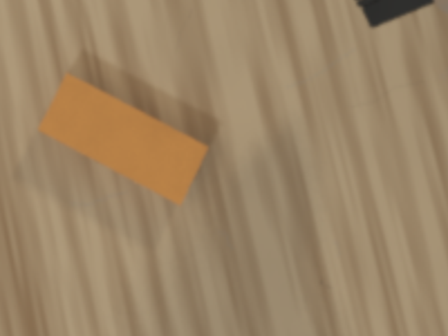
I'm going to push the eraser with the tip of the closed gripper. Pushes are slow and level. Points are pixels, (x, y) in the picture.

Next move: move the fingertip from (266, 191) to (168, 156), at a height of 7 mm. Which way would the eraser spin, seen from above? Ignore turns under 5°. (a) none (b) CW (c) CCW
a
